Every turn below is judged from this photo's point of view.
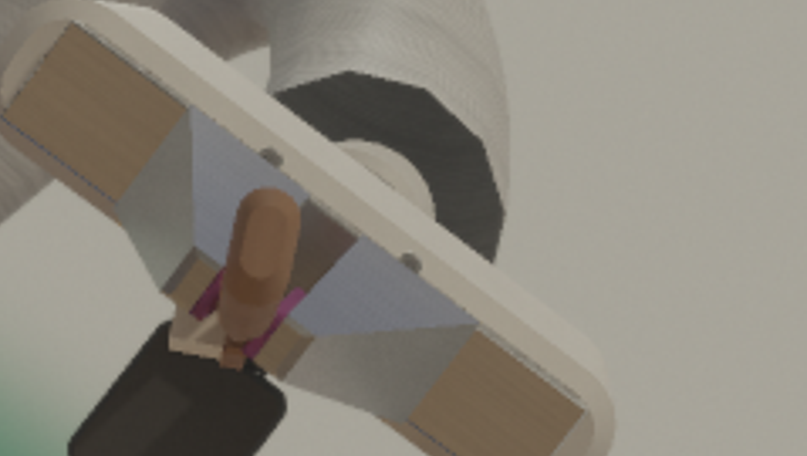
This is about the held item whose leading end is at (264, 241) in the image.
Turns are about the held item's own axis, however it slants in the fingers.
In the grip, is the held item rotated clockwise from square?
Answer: No
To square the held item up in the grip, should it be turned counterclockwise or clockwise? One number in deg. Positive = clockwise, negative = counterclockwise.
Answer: +25.7
